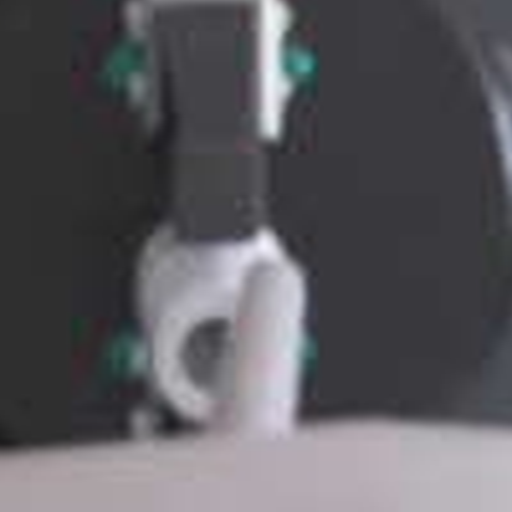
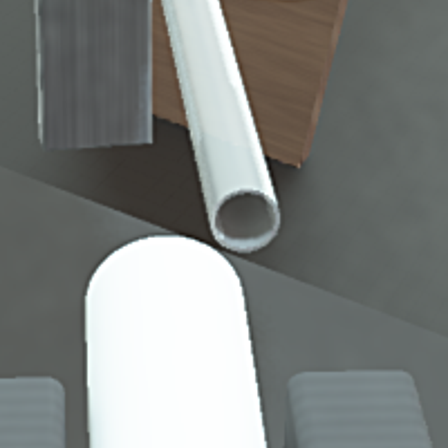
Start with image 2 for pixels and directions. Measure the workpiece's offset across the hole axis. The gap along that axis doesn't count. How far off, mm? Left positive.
-6.3 mm

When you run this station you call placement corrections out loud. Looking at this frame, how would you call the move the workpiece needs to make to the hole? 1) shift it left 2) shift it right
1

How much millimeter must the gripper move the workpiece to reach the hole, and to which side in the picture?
6.3 mm to the left

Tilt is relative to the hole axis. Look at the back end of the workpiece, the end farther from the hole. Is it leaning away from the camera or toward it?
Away

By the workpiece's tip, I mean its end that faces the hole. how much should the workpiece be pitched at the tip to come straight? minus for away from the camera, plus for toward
-4°

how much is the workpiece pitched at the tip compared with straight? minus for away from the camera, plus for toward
+4°

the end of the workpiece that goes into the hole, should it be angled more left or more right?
left

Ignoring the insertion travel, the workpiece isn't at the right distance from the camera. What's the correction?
Move it farther from the camera.
